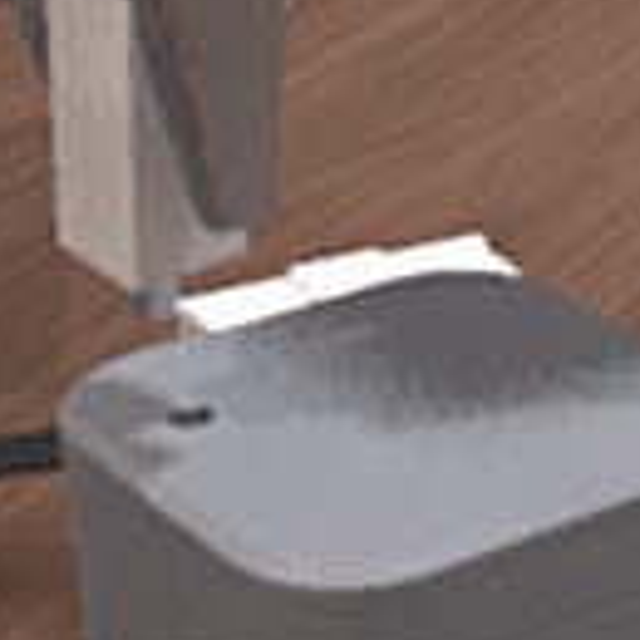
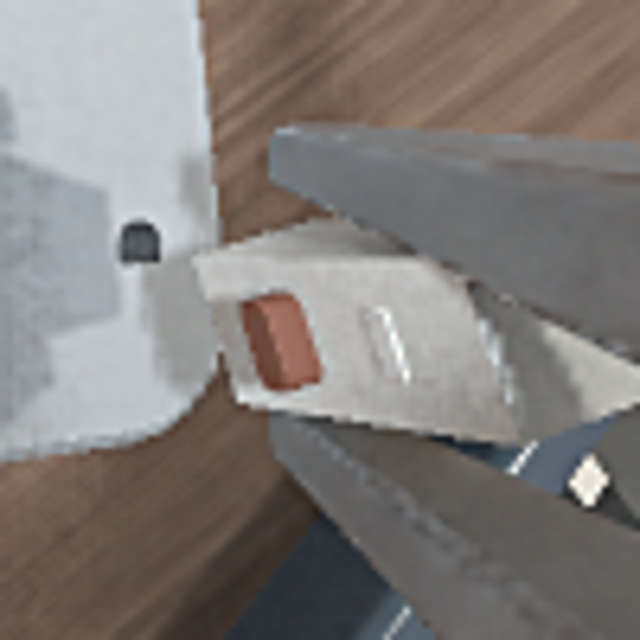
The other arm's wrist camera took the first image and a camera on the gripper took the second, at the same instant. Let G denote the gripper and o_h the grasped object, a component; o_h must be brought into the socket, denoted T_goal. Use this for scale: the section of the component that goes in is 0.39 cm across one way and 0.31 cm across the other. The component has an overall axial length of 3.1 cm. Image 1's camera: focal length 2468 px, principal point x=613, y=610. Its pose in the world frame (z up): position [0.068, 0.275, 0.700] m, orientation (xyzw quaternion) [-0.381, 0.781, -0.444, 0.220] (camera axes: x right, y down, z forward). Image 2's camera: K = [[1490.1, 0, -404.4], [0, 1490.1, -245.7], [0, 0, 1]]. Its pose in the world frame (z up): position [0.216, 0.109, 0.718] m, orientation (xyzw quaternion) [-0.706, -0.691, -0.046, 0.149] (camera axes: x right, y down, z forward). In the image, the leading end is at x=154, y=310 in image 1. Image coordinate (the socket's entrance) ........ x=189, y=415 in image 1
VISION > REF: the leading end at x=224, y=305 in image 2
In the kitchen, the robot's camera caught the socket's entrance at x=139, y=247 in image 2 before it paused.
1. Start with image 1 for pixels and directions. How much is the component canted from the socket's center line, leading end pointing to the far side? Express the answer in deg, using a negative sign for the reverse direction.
8
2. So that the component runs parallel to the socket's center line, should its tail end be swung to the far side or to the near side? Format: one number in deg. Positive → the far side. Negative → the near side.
8
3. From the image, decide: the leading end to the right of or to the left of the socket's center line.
left
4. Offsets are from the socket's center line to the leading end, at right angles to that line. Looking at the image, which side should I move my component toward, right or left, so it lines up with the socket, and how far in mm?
Right, 2.1 mm
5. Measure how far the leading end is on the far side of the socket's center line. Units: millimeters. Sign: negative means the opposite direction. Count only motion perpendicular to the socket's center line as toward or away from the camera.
2.3
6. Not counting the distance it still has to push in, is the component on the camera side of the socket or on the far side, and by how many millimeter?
On the far side, 2.3 mm.
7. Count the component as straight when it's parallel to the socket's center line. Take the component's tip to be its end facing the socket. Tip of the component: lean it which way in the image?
Right
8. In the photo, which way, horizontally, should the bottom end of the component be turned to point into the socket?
Right
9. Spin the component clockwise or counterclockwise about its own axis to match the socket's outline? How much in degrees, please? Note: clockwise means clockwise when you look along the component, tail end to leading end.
Can't tell exactly from this view: probably between 25° clockwise and 7° counterclockwise. A closer look or another angle would help.
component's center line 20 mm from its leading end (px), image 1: x=148, y=93
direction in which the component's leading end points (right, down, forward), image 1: [-0.09, 0.79, 0.61]
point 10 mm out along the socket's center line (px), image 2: x=220, y=268
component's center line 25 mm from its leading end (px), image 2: x=484, y=322
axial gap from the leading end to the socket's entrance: 9.0 mm
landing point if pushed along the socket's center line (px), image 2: x=151, y=283
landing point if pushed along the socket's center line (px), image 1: x=164, y=406
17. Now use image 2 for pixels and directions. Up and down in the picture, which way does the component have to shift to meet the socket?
Up
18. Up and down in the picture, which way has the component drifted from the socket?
Down
